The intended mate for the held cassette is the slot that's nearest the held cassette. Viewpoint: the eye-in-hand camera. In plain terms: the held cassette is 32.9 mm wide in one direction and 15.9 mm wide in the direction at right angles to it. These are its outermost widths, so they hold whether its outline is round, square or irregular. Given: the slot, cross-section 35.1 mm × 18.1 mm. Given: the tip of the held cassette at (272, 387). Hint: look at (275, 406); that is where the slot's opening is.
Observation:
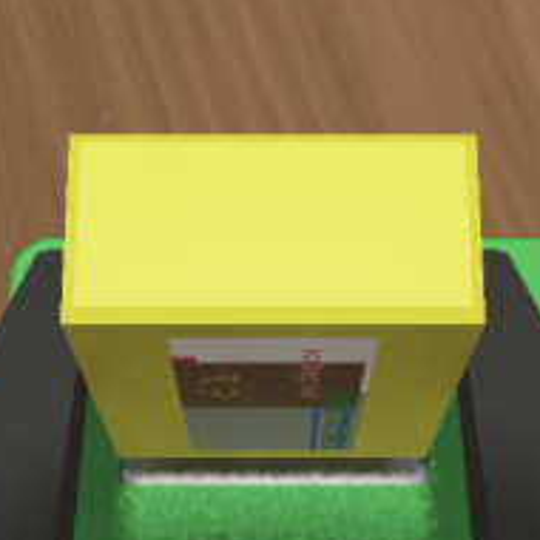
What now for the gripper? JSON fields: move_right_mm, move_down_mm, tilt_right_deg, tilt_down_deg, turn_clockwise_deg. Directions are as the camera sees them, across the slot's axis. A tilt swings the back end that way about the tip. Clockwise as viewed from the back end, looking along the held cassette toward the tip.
{"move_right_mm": 0.3, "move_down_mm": 0.0, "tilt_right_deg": 0, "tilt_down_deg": 0, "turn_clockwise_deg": 0}
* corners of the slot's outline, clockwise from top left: (124, 330), (425, 330), (431, 485), (118, 485)
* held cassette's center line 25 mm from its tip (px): (272, 323)
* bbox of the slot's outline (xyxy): [118, 330, 431, 485]
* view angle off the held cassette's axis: 14.1 degrees
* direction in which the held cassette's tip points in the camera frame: [0.00, 0.35, 0.94]
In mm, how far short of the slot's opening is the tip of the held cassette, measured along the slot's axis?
Unclear from nearly end-on: probably 0 to 20 mm. A look from the side would settle it.
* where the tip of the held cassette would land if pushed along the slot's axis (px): (272, 406)
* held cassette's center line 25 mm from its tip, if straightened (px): (272, 321)
